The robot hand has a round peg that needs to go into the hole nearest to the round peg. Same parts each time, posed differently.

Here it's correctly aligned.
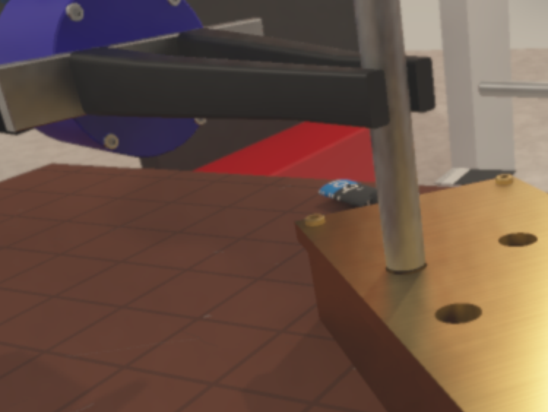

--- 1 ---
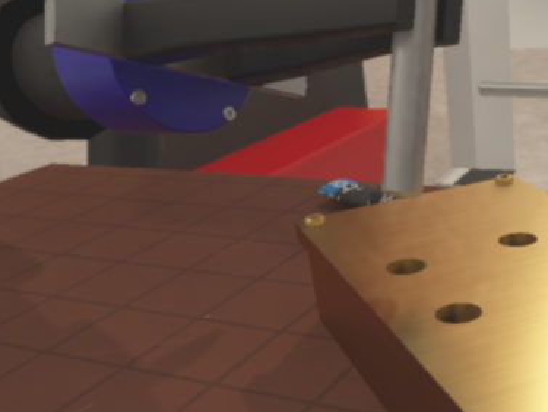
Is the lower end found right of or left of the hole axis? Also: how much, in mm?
right, 1 mm
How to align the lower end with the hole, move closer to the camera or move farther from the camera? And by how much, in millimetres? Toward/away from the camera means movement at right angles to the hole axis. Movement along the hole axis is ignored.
closer, 2 mm
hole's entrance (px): (406, 266)
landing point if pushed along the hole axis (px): (408, 263)
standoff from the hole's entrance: 19 mm

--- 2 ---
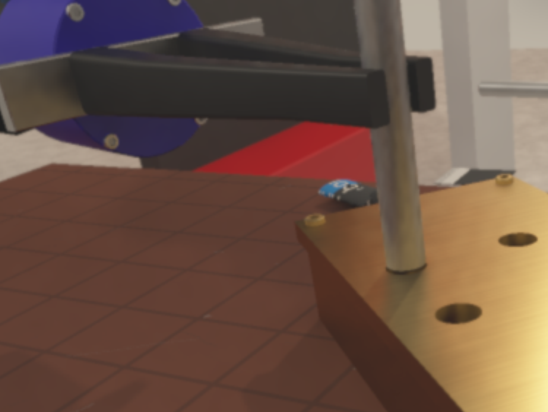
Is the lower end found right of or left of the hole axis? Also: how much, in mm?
0 mm
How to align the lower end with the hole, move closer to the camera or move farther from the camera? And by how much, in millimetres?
0 mm
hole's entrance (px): (406, 266)
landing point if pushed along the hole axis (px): (406, 266)
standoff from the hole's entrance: 0 mm

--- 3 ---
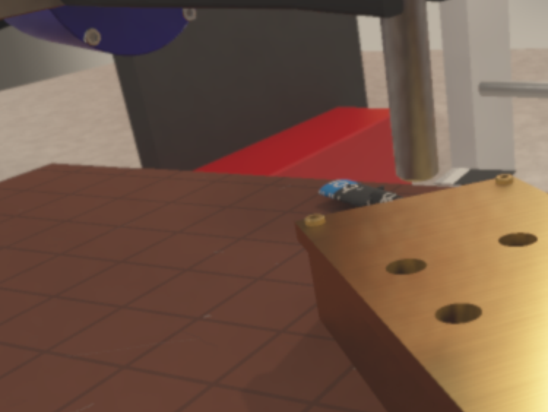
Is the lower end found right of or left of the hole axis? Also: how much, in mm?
right, 5 mm
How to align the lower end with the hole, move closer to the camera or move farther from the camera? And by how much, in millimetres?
farther, 5 mm
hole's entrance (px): (406, 266)
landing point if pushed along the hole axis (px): (427, 271)
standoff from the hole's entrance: 26 mm

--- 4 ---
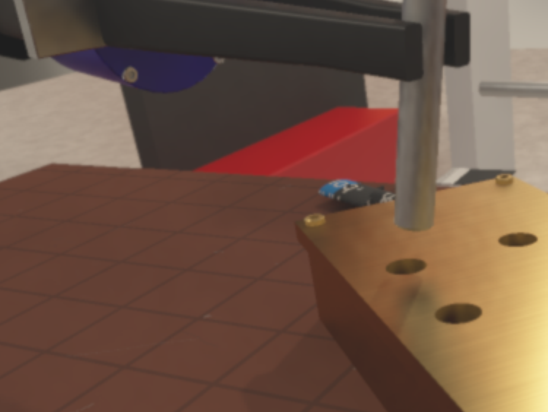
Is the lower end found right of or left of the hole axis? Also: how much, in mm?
right, 3 mm
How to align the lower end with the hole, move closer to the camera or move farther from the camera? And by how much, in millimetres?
closer, 4 mm
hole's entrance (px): (406, 266)
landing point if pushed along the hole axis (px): (417, 260)
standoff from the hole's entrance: 10 mm

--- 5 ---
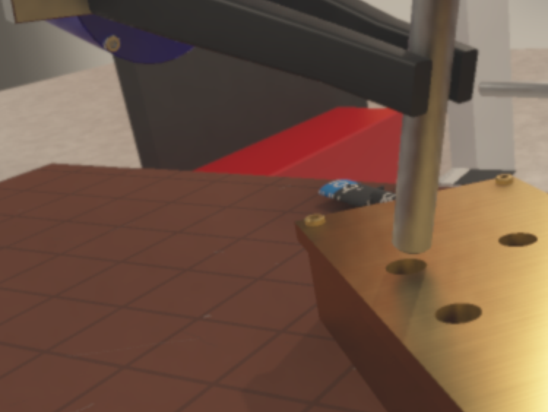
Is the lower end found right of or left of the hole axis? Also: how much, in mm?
right, 2 mm
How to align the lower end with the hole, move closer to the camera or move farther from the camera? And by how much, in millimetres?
closer, 3 mm
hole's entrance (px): (406, 266)
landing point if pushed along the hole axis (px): (413, 261)
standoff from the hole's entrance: 4 mm
